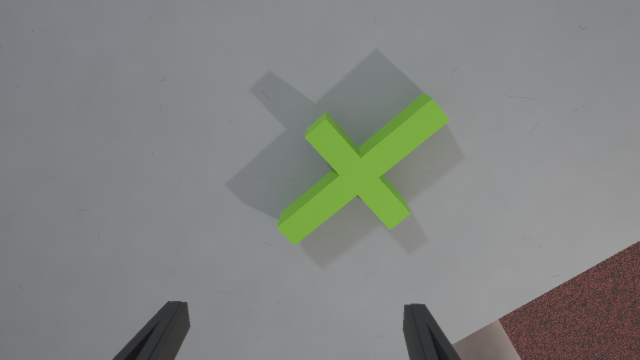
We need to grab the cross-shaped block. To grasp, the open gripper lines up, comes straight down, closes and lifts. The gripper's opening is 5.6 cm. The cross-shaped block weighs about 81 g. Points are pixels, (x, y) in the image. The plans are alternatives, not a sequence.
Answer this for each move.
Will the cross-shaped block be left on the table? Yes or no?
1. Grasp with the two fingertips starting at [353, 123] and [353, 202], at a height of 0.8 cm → No
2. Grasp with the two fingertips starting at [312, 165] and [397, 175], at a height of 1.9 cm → No
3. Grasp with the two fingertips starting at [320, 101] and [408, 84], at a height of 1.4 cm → Yes
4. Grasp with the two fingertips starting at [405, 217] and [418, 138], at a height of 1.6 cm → Yes
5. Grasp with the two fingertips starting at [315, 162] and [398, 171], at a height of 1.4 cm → No
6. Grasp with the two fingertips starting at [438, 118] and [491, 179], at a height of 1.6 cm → Yes
